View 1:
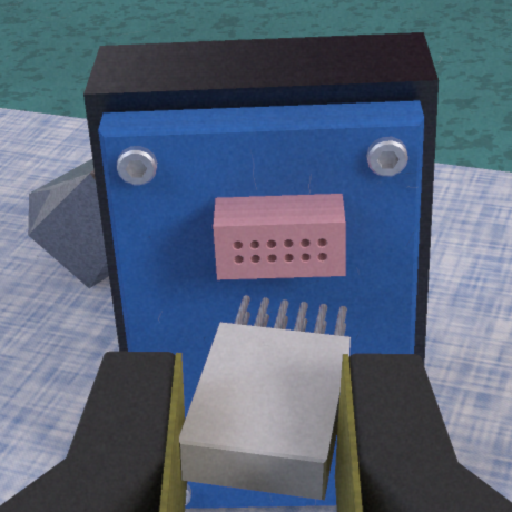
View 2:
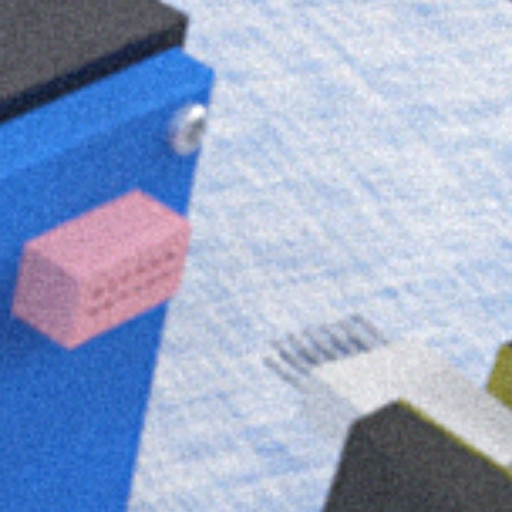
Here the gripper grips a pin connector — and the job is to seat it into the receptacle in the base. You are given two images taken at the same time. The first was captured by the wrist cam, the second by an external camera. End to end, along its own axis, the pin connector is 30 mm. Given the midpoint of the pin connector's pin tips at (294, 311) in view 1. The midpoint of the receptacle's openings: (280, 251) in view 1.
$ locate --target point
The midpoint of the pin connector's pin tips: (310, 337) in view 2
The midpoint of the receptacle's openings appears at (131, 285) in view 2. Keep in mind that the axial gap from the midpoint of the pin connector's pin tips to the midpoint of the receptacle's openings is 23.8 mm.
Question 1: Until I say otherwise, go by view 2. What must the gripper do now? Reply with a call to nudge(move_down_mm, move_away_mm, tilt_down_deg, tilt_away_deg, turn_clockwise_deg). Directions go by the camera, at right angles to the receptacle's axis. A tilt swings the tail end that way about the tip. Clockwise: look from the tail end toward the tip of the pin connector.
nudge(5.5, 1.9, -6, 8, -3)
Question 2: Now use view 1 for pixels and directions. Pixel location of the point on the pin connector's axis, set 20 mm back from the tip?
(267, 411)
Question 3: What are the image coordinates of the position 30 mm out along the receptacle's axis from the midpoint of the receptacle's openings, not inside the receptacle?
(281, 375)
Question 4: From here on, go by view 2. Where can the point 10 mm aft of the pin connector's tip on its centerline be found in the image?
(369, 385)
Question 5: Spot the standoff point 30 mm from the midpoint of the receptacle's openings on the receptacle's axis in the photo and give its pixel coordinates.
(333, 410)
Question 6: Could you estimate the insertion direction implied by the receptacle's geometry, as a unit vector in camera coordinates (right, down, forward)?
[-0.71, -0.46, 0.53]
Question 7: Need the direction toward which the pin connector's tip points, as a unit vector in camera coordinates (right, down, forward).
[-0.58, -0.51, 0.64]
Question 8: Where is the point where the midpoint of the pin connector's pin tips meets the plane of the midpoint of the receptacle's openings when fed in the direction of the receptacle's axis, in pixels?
(149, 240)
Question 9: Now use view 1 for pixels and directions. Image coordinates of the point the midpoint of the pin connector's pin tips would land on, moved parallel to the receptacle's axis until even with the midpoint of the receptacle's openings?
(291, 219)
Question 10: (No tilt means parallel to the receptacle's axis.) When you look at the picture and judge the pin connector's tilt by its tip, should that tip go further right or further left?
The tip should go further left.
